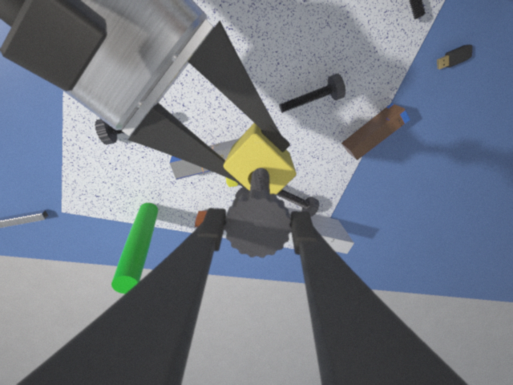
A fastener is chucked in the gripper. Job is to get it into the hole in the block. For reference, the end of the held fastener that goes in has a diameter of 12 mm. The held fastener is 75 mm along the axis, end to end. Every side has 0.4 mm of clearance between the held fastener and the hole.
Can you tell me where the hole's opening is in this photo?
(257, 179)

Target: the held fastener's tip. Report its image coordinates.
(260, 175)

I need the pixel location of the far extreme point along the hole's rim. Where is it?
(256, 187)

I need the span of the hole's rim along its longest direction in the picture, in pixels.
19

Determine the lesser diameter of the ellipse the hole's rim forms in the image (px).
17

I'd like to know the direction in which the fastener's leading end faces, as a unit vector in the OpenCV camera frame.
[0.03, -0.36, 0.93]

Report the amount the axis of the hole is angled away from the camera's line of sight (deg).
20

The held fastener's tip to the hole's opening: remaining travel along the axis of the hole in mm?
2 mm

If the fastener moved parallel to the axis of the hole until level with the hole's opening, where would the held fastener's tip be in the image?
(260, 174)

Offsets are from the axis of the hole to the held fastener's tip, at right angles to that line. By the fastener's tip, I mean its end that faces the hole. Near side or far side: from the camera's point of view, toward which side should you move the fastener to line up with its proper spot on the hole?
Far side

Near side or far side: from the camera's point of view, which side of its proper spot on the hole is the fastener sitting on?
Near side

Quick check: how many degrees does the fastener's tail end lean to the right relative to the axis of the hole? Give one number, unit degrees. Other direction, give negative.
-1

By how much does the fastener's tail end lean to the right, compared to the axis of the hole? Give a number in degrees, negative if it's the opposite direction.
-1

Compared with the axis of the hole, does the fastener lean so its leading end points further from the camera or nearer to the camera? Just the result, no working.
Further
